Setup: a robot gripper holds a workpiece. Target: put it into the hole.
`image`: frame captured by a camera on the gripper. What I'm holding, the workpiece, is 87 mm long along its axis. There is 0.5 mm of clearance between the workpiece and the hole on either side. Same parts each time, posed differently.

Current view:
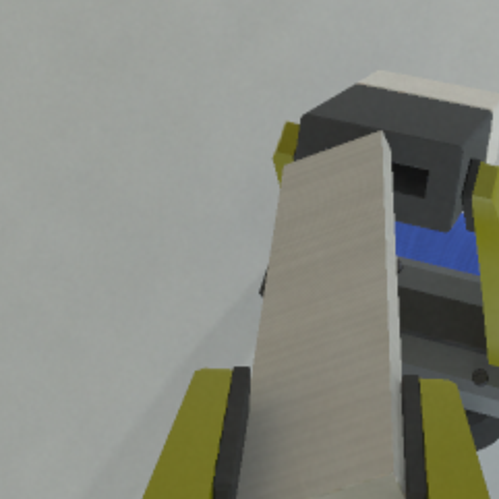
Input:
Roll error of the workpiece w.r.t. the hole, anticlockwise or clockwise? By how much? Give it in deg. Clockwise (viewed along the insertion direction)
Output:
28° anticlockwise
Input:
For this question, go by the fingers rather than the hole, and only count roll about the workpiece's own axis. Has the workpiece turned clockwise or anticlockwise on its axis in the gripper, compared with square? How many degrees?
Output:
26° anticlockwise
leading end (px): (337, 157)
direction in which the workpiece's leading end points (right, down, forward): [-0.02, -0.34, 0.94]

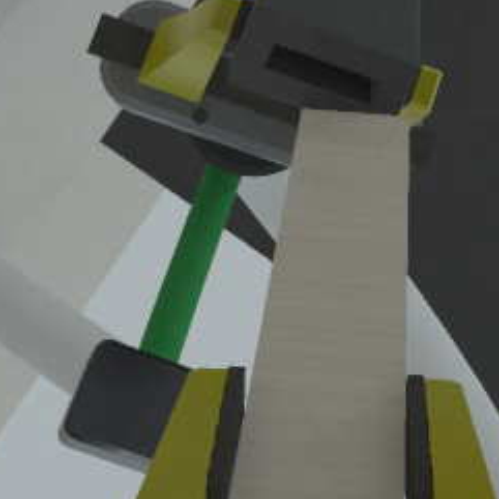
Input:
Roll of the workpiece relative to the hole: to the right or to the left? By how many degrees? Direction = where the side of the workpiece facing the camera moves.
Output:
18° left
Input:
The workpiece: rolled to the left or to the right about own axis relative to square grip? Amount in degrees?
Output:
0°
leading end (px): (355, 122)
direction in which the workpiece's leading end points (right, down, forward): [0.03, -0.44, 0.90]

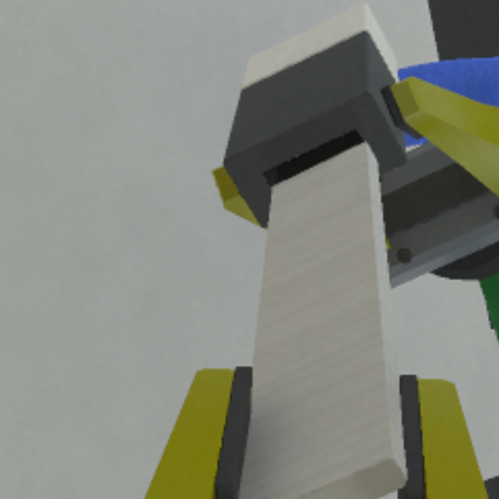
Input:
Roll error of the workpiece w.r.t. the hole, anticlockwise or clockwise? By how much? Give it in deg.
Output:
0°
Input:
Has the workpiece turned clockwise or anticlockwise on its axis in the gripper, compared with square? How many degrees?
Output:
31° anticlockwise
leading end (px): (324, 173)
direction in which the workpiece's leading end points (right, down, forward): [-0.05, -0.29, 0.96]

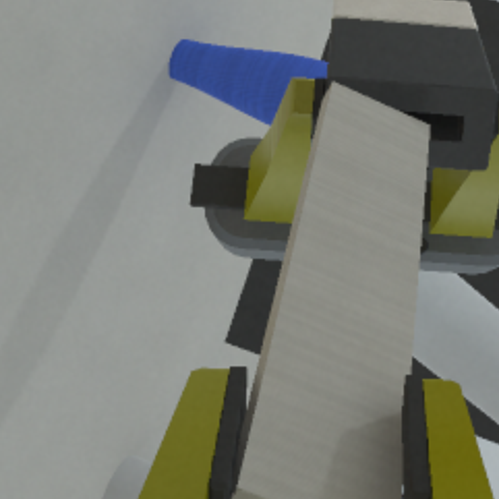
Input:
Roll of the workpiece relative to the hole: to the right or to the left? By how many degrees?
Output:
21° right
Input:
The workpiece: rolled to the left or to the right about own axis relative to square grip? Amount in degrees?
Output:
22° right
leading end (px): (376, 111)
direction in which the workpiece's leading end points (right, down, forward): [0.08, -0.47, 0.88]
